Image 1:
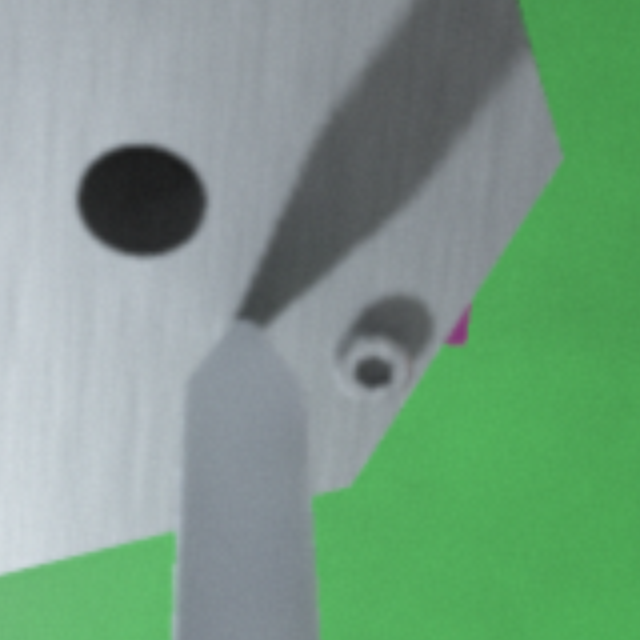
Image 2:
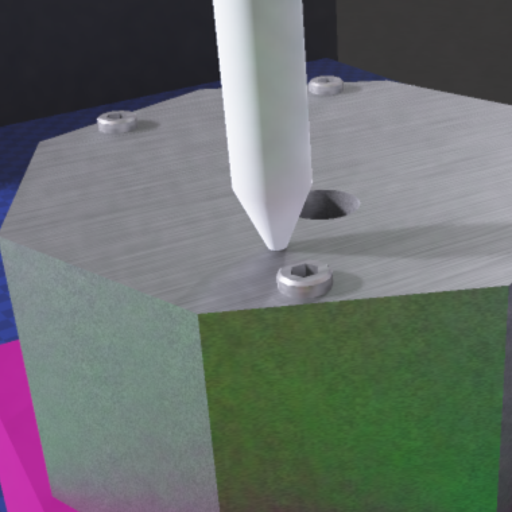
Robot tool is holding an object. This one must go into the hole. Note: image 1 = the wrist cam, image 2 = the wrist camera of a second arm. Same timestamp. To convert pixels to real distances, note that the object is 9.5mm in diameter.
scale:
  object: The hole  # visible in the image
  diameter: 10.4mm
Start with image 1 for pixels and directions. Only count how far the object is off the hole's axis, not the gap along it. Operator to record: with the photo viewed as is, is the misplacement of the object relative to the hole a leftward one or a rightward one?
Rightward
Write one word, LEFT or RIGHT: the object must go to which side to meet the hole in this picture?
LEFT
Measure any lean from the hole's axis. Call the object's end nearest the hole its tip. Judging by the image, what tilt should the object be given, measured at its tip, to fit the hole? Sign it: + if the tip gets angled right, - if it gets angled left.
2°
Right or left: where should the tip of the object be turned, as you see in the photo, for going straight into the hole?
right
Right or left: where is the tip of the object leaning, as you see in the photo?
left
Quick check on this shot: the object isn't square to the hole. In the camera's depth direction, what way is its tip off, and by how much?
Toward the camera, 2°
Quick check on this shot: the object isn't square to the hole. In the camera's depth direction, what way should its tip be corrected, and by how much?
Away from the camera, 2°
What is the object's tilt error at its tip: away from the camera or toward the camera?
The tip is off by 2° toward the camera.
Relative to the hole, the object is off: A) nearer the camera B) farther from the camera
B
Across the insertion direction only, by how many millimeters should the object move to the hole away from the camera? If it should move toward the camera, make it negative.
-11.0 mm
